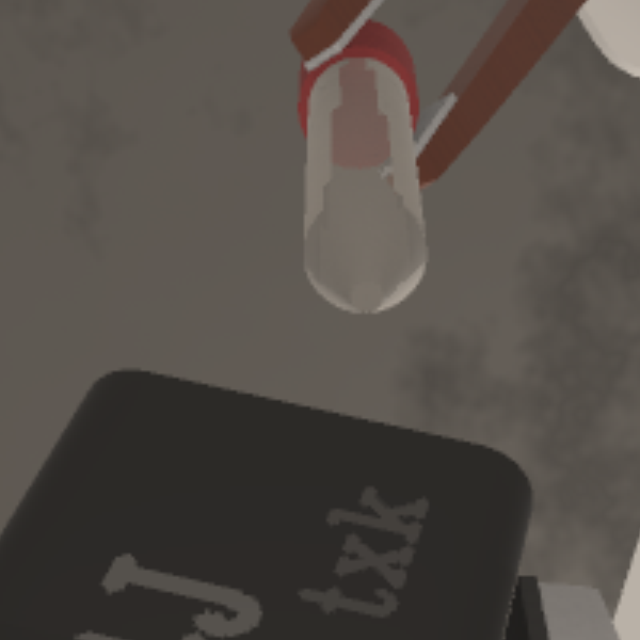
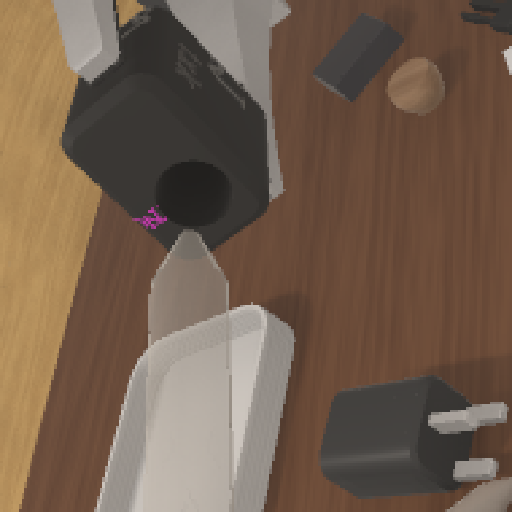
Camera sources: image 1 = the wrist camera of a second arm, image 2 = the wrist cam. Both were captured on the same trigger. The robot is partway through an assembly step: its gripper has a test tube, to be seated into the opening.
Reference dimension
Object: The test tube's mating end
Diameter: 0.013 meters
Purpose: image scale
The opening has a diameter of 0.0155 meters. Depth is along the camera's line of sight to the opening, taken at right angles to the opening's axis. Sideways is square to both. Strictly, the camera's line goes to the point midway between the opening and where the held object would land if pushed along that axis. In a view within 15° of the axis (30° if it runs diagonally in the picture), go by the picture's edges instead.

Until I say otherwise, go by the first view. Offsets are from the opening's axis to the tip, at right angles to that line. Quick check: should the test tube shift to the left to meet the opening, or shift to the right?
It should shift to the left.

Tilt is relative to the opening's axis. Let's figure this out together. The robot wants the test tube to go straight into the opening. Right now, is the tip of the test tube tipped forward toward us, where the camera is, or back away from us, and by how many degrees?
Forward toward us, 10.7 degrees.

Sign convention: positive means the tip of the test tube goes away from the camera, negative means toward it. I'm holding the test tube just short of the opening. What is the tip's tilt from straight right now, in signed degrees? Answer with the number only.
-10.7

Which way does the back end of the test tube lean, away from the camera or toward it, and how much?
Away from the camera, 10.7 degrees.

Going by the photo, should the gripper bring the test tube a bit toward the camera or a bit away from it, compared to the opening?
A bit away from the camera, 7 mm.

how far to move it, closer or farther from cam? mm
farther, 7 mm

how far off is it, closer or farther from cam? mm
closer, 7 mm

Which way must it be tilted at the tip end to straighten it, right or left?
left

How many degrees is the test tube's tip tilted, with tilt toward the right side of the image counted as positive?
9.1°

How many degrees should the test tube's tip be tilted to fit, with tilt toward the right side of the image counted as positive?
-9.1°
